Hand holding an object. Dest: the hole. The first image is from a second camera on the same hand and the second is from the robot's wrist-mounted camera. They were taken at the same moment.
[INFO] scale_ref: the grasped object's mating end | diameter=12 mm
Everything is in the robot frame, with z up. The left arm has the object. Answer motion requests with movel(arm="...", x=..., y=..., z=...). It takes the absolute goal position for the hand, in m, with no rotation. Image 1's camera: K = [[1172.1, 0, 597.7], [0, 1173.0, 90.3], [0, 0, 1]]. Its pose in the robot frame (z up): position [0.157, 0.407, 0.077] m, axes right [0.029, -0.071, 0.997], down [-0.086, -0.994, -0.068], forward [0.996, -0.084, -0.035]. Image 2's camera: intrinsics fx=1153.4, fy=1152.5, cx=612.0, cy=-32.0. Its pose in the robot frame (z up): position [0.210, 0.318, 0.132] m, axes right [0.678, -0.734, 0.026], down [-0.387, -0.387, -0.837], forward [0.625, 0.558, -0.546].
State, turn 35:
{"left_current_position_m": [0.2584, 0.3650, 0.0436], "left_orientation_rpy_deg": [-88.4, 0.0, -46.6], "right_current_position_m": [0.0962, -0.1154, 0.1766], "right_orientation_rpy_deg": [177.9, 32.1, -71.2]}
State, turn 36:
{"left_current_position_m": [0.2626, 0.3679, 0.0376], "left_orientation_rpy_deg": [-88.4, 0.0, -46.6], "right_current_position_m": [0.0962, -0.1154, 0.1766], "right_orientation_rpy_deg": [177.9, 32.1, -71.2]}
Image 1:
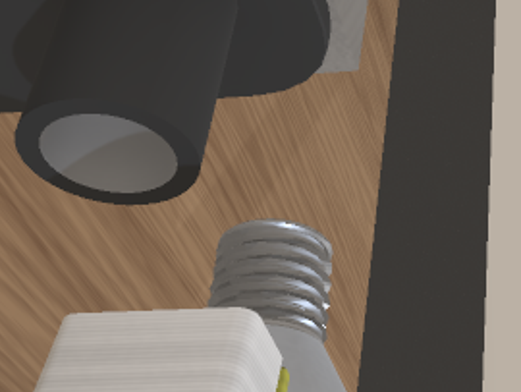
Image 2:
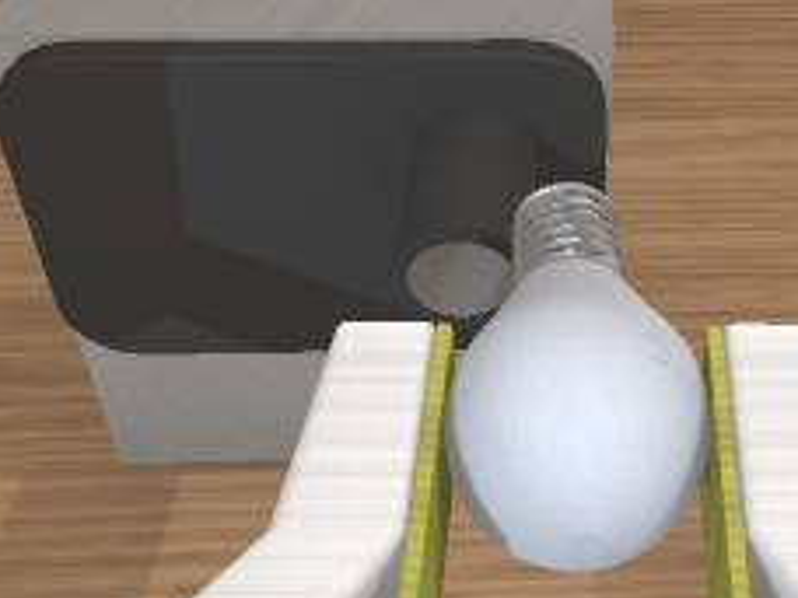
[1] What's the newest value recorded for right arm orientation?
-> [177.9, 32.1, -71.2]
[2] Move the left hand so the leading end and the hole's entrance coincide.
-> movel(arm="left", x=0.2564, y=0.3793, z=0.0239)
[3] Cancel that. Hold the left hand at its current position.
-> movel(arm="left", x=0.2626, y=0.3679, z=0.0376)
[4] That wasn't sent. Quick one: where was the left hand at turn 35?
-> [0.2584, 0.3650, 0.0436]
